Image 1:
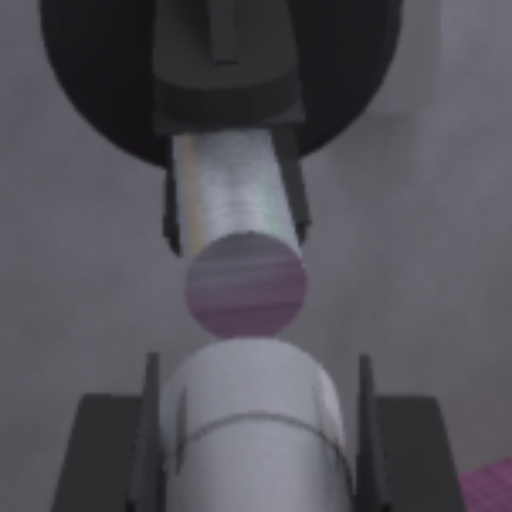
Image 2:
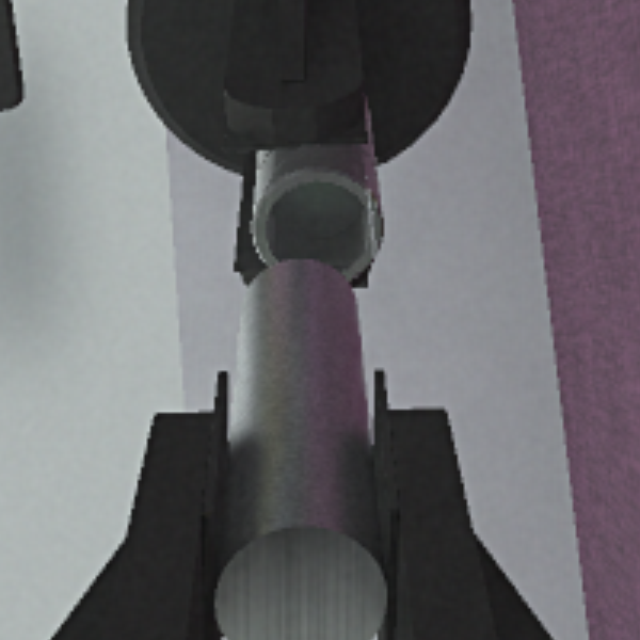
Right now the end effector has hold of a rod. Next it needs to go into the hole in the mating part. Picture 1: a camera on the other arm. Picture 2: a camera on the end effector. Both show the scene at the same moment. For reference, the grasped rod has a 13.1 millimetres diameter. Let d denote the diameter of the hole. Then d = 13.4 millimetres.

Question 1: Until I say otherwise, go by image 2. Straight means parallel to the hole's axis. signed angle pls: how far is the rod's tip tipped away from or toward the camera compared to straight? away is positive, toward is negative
+3°
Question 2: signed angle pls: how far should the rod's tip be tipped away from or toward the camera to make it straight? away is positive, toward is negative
-3°
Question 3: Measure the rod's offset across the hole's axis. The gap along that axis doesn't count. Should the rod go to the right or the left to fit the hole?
It should go to the right.
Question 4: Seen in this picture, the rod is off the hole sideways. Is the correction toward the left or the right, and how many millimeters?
Toward the right, 2.2 mm
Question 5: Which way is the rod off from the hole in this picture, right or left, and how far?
Left, 2.2 mm
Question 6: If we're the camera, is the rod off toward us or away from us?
away from us
